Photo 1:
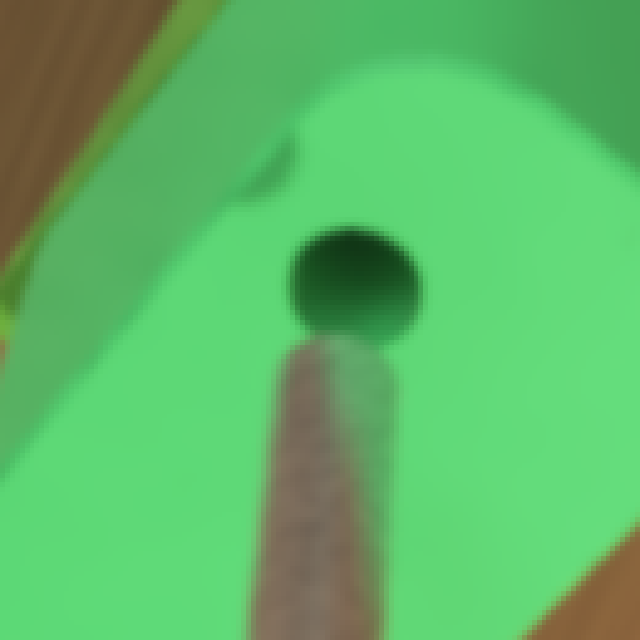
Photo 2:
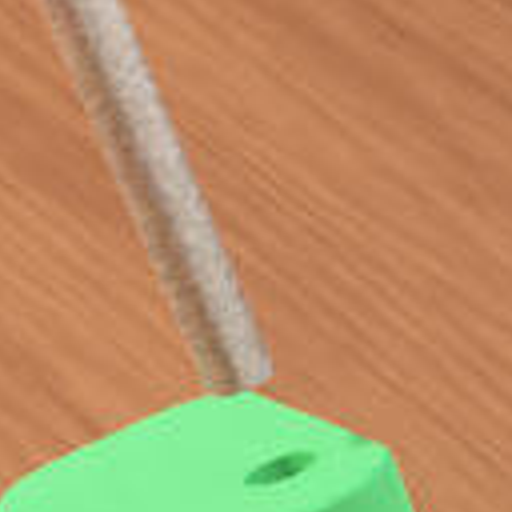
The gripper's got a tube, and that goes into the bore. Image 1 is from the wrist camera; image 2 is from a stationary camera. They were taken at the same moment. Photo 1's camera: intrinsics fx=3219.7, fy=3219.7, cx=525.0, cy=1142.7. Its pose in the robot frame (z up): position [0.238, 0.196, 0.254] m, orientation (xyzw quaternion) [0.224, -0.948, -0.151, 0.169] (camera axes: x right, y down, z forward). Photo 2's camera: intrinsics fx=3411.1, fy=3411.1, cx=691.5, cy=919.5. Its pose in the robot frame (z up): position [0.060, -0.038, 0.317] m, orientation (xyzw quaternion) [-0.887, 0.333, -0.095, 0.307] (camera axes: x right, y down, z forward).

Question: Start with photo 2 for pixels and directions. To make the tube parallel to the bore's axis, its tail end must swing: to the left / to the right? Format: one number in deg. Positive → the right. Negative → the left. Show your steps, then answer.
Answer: Tip at (242,380)
30 mm back along its center line: (131,121)
If it were straight, that would be at (138,115)
The difference has a component of 9.0 px to the left
At about 9.71 px/mm, that's 9.0 / 9.71 = 0.9 mm
Its tail end leans asin(0.9 / 30) = 2° that way, so its tip points to the right
Answer: +2
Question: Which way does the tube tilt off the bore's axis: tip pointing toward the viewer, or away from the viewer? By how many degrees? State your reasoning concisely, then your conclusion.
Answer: If it were straight, the tube would be seen about 75° from end-on
It's seen about 72° from end-on
Its tail end leans 75 - 72 = 3° toward the viewer, so its tip points away from the viewer
Answer: Away, 3°
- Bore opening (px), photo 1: (355,290)
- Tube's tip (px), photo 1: (335,391)
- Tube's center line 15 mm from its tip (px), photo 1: (323,535)
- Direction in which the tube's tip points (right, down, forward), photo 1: [0.00, -0.71, 0.71]
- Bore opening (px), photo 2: (280,468)
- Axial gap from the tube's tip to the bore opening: 10.4 mm
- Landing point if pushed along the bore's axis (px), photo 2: (276,468)
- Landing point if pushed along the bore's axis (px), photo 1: (352,299)
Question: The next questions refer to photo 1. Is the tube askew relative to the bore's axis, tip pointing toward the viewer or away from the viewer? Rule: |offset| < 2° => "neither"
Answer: neither
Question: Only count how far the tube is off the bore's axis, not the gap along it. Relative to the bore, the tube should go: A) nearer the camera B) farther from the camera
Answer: A
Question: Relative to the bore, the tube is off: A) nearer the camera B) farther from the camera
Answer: B
